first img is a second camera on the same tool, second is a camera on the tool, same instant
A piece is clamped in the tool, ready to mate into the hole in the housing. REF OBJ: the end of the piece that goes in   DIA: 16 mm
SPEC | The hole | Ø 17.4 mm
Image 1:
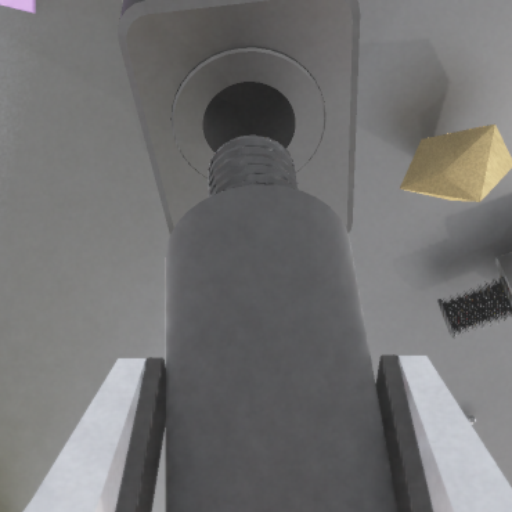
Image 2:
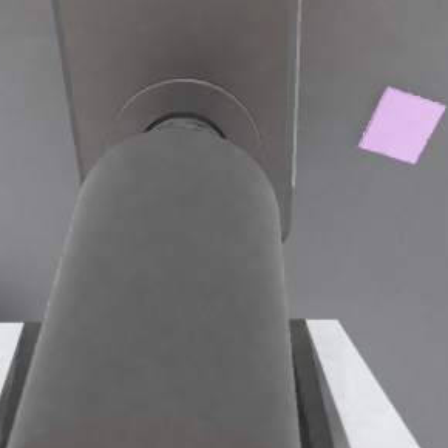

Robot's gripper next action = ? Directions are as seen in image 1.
Shift the piece 3.4 mm nearer to the camera. Then guide it straight in.

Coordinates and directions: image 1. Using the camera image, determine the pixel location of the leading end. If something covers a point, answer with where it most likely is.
(251, 171)

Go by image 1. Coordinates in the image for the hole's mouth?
(249, 126)

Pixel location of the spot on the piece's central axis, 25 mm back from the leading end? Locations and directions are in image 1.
(259, 268)

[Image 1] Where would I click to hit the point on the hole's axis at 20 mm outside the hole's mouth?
(255, 192)

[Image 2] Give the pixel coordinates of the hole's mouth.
(183, 157)

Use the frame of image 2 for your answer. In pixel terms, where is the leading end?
(182, 160)

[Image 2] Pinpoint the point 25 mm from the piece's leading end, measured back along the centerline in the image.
(176, 231)

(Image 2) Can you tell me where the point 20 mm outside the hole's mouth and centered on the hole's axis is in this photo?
(178, 207)

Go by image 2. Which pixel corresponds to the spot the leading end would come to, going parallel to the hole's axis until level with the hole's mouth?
(185, 140)

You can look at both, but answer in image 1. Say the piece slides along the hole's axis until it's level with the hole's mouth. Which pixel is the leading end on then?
(248, 142)
